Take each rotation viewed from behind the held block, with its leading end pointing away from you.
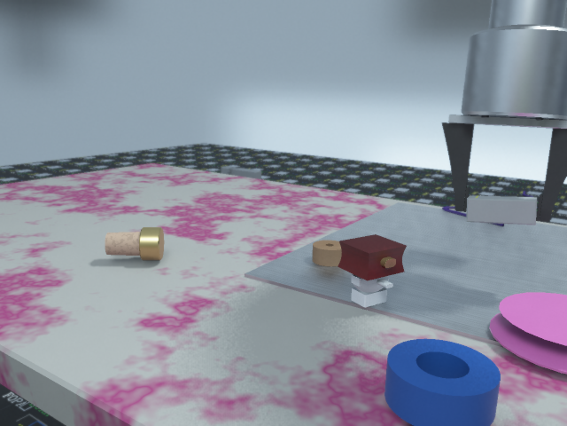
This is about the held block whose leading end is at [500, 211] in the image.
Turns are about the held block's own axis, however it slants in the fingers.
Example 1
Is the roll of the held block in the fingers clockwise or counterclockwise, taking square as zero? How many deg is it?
4.8° clockwise
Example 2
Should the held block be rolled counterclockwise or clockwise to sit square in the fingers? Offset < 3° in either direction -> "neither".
counterclockwise
